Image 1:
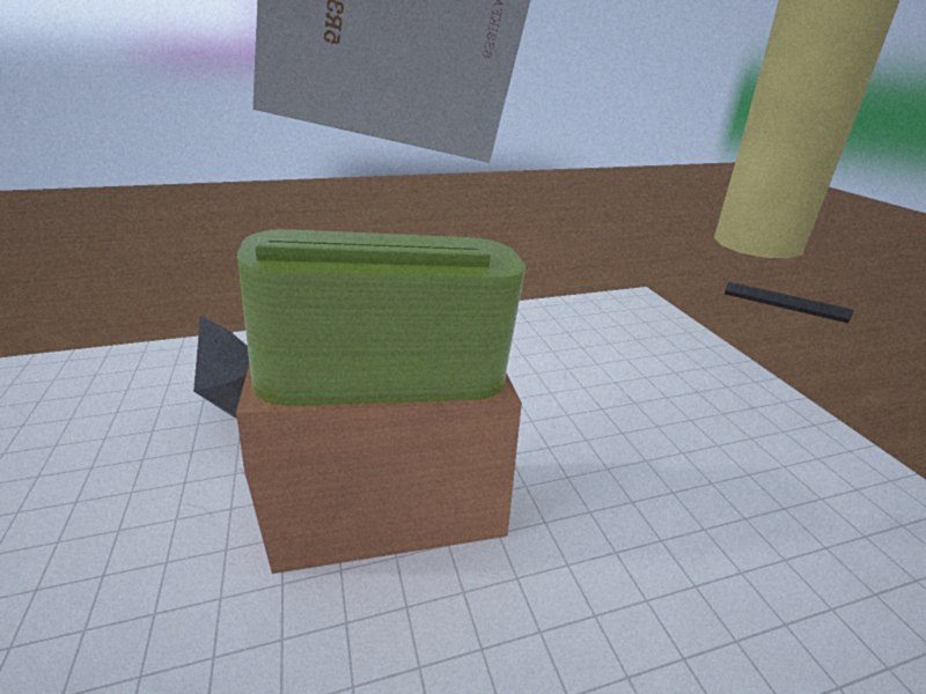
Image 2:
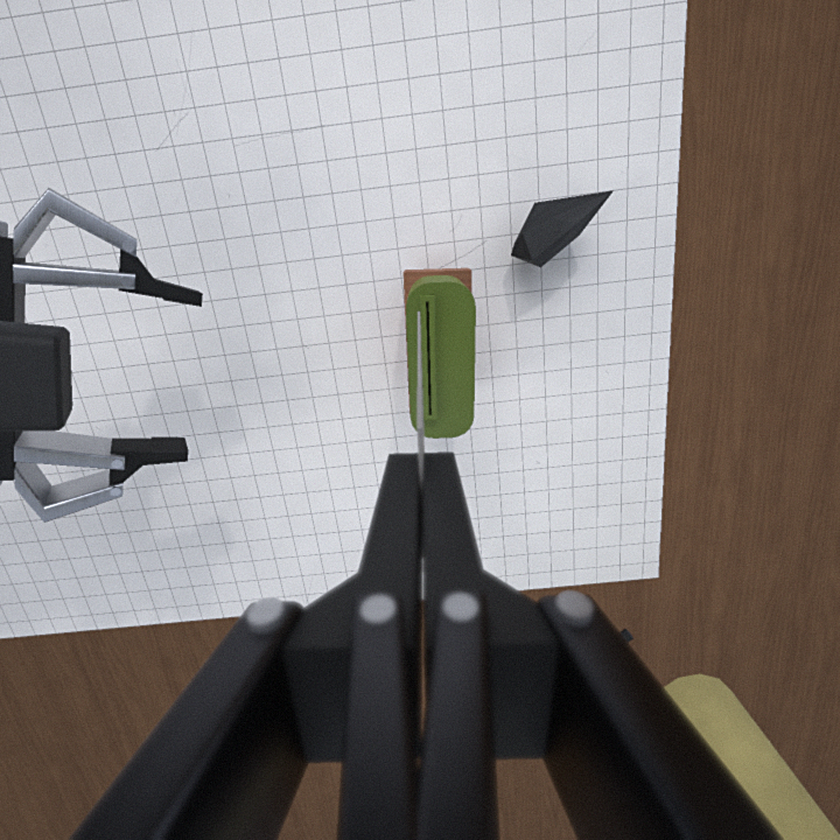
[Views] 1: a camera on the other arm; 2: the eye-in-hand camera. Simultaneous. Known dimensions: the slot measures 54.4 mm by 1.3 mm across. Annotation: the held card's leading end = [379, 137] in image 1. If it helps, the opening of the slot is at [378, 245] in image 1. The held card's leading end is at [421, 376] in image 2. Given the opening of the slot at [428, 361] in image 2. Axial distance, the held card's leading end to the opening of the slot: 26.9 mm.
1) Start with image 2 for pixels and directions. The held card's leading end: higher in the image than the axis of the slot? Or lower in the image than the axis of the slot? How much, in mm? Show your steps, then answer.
Leading end at [421, 376], slot at [428, 361]
Gap along the axis ≈ 26.9 mm
Pushed straight in, it lands at [421, 359]
Its miss has a component of 1.5 px toward the top of the picture
Scale that way ≈ 2.09 px/mm
Offset = 1.5 / 2.09 = 0.7 mm
Answer: 0.7 mm higher
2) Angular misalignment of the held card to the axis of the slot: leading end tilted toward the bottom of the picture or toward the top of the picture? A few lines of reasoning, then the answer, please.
Leading end at [421, 376]
50 mm back along its center line: [422, 442]
If it were straight, that would be at [420, 424]
The difference has a component of 19.1 px toward the bottom of the picture
At about 2.99 px/mm, that's 19.1 / 2.99 = 6.4 mm
Its rear end leans asin(6.4 / 50) = 7° that way, so its leading end points toward the top of the picture
Answer: up
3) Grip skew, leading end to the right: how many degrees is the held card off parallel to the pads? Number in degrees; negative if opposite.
0
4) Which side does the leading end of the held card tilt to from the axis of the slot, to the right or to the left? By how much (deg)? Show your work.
Leading end at [421, 376]
50 mm back along its center line: [422, 442]
If it were straight, that would be at [420, 424]
The difference has a component of 1.6 px to the right
At about 3.27 px/mm, that's 1.6 / 3.27 = 0.5 mm
Its rear end leans asin(0.5 / 50) = 1° that way, so its leading end points to the left
Answer: 1 degree left
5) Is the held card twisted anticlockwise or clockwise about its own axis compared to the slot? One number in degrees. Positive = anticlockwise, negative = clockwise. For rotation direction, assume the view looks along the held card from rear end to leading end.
0
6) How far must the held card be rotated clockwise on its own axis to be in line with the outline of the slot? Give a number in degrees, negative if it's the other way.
0
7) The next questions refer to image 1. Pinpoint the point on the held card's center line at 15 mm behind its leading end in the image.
[390, 65]
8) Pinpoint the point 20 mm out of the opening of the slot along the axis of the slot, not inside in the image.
[380, 166]
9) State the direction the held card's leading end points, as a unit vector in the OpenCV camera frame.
[-0.23, 0.86, 0.46]
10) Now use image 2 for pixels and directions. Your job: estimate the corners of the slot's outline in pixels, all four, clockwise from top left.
[426, 304], [428, 304], [431, 413], [428, 413]
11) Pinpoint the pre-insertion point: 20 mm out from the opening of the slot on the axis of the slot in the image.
[429, 373]
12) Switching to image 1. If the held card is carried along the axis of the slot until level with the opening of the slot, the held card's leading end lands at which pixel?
[375, 249]
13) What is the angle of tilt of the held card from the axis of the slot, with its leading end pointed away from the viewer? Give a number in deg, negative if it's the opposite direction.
-1
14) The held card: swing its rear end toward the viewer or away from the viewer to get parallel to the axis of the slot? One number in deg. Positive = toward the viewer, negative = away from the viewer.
1
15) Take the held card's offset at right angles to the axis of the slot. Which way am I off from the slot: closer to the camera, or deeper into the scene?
Closer to the camera.
